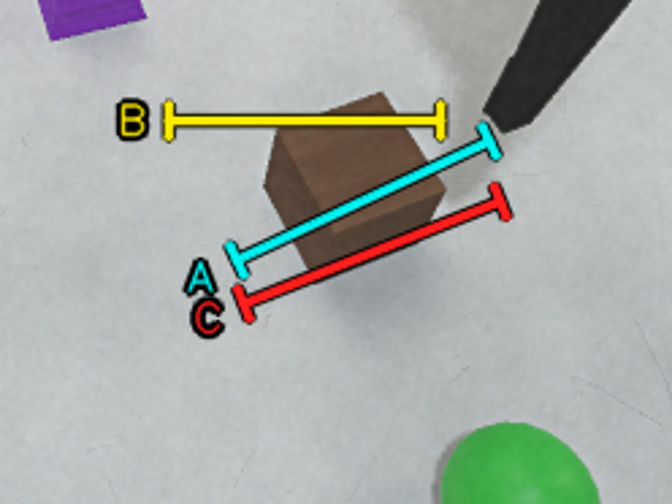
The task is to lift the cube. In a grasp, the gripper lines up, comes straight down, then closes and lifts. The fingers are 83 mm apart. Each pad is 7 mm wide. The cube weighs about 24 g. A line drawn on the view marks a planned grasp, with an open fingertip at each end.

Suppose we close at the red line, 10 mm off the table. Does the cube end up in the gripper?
Yes
